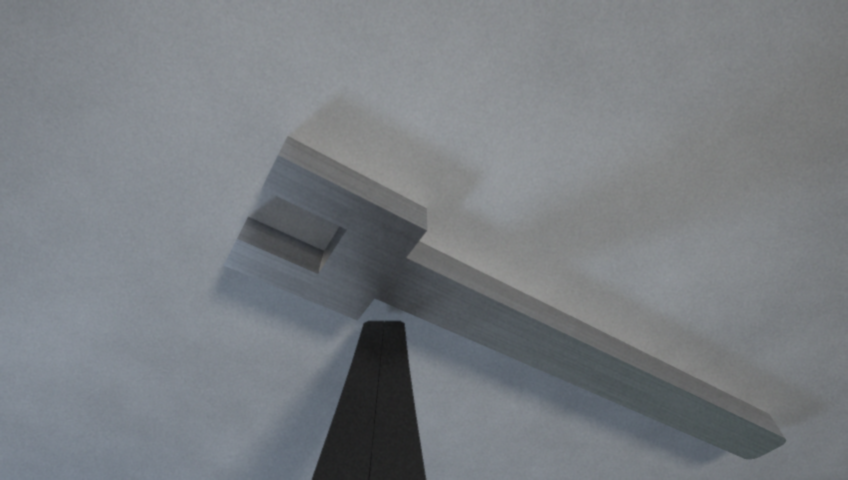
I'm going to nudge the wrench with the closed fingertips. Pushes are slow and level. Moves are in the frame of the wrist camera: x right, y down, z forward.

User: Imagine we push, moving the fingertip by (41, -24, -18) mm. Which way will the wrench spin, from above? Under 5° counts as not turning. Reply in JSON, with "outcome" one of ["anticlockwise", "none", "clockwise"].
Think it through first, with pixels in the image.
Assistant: The push goes from (384, 325) to (533, 247).
In the image, it goes mostly right.
The center of mass is at (540, 336).
The push's line passes above the center of mass.
Pushing right, above the center of mass, turns it clockwise.
Answer: {"outcome": "clockwise"}
